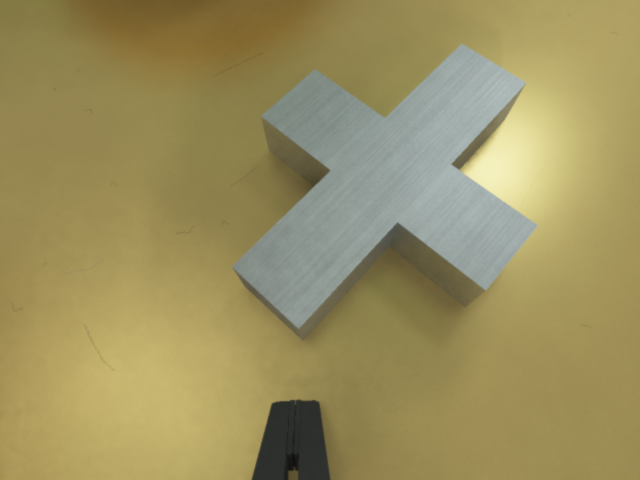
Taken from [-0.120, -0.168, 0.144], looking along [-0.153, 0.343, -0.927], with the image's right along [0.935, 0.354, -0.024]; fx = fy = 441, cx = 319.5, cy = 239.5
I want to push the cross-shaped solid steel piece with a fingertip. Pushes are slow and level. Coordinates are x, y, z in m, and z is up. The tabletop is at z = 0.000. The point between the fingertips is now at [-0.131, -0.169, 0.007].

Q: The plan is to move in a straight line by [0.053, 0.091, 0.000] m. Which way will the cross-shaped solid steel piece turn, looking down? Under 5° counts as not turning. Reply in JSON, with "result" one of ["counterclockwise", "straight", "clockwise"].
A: {"result": "counterclockwise"}

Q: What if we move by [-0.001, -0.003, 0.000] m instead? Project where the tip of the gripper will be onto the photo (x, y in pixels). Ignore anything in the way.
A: [290, 416]

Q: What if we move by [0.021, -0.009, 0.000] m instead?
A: [356, 468]

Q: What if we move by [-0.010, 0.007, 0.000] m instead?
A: [275, 370]
